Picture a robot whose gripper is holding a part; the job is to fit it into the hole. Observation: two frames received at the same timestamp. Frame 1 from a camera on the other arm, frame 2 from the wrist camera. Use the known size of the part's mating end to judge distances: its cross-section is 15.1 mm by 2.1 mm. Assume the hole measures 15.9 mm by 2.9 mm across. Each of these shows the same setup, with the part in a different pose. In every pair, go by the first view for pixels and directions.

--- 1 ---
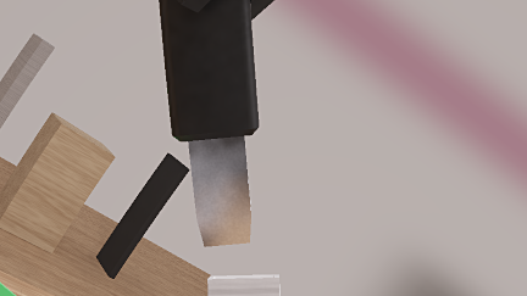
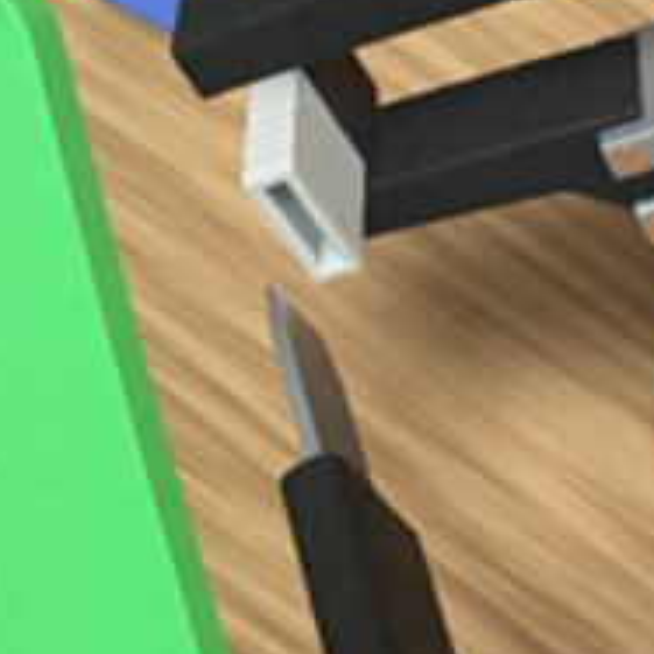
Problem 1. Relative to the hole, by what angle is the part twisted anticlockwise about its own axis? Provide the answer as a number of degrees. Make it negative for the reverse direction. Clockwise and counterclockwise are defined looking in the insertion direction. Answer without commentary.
2
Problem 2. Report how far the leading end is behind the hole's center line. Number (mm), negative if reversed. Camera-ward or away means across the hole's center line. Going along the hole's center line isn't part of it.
3.7
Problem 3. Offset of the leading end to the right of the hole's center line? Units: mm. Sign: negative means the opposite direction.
-4.4
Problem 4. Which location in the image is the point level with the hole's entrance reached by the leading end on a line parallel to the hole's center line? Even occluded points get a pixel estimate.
(228, 275)
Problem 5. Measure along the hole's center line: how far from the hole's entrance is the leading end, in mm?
8.8 mm

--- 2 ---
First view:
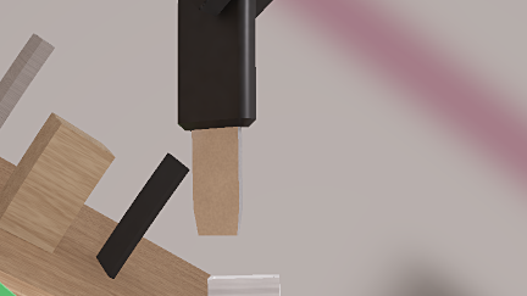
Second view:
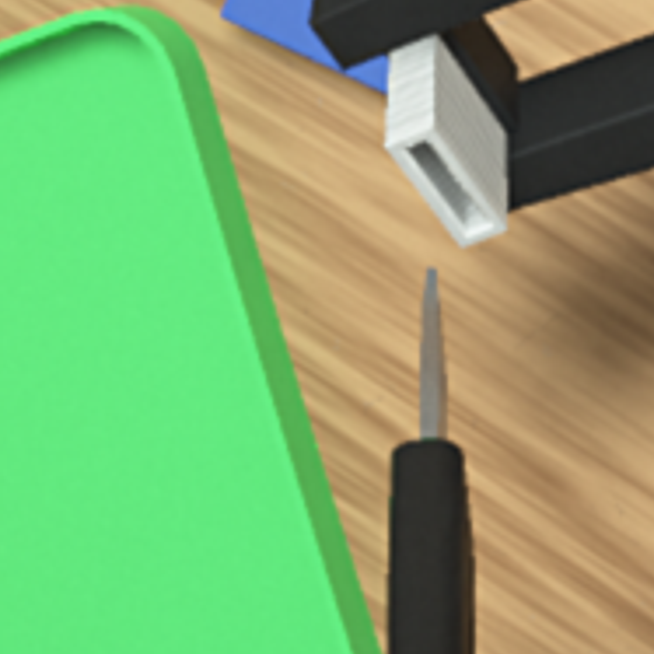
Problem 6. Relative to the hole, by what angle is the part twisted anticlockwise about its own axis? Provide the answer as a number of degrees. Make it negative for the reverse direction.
-25
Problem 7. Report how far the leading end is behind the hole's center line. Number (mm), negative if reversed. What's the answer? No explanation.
6.2
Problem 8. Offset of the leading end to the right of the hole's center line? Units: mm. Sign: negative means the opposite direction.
-6.8
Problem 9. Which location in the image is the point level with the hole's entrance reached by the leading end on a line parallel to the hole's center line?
(219, 274)
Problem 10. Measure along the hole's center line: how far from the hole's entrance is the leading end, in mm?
11.2 mm

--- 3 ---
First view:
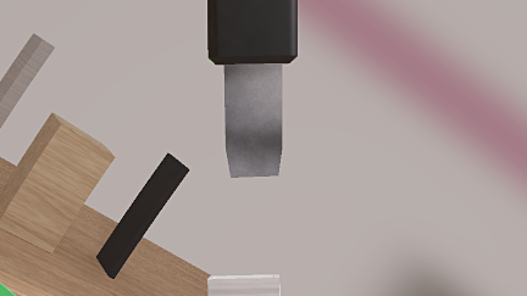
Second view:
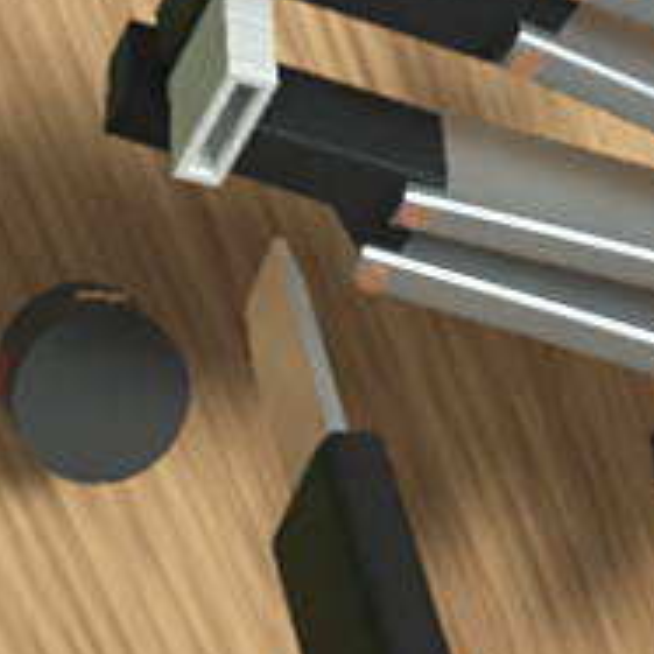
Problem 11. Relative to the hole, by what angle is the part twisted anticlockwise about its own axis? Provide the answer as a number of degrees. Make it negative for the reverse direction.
8
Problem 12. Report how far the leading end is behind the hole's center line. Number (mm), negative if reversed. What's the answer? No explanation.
-2.6
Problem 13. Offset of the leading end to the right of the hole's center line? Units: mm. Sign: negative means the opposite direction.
3.5
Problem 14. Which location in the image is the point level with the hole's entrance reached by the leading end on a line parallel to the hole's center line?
(256, 277)
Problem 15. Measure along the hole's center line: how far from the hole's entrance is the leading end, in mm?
27.5 mm

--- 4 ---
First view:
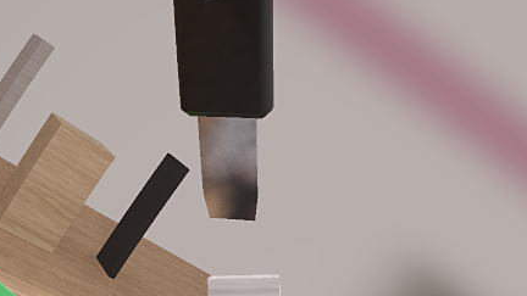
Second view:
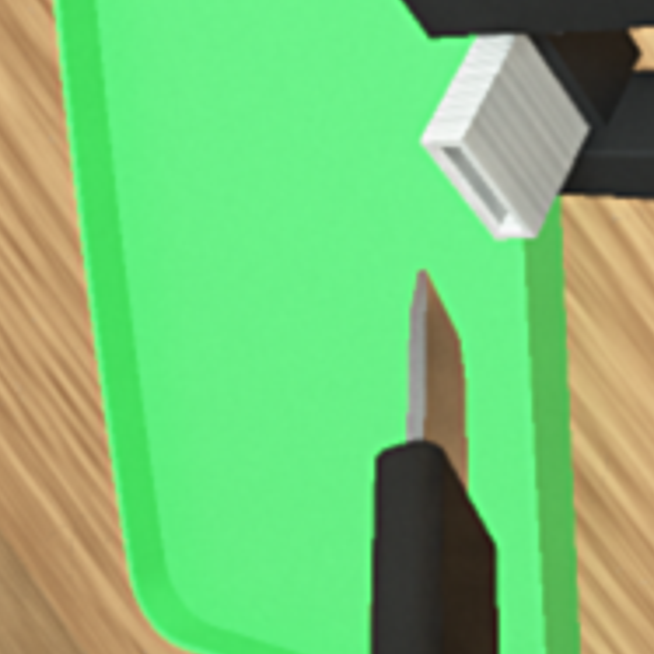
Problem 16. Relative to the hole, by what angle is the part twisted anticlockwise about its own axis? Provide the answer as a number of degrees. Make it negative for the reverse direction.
-10
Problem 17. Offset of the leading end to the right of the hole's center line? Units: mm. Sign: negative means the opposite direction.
-2.6
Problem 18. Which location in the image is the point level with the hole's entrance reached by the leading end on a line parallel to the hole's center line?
(234, 277)
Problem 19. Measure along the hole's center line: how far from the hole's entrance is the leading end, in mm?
16.3 mm

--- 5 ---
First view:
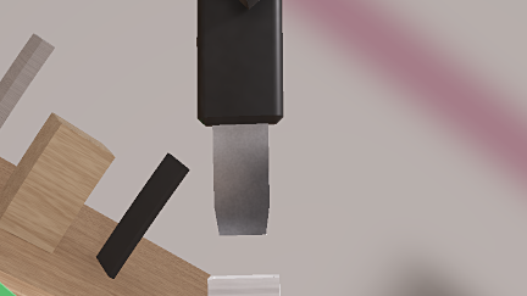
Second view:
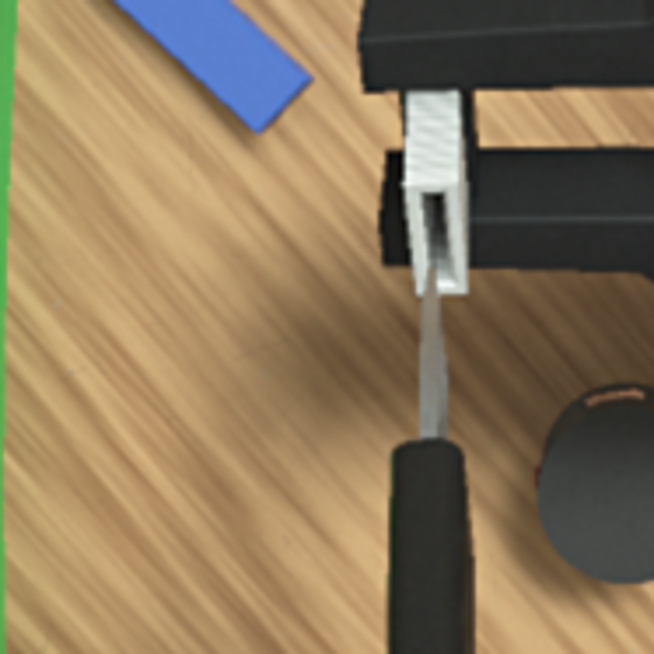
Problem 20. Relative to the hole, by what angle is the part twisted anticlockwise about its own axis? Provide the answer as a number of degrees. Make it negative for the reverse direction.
0
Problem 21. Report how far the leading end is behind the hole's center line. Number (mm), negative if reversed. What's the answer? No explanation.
0.0
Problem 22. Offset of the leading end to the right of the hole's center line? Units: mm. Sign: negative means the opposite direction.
0.0
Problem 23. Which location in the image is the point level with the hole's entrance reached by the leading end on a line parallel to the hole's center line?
(243, 276)
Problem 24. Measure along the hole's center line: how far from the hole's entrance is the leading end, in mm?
11.6 mm
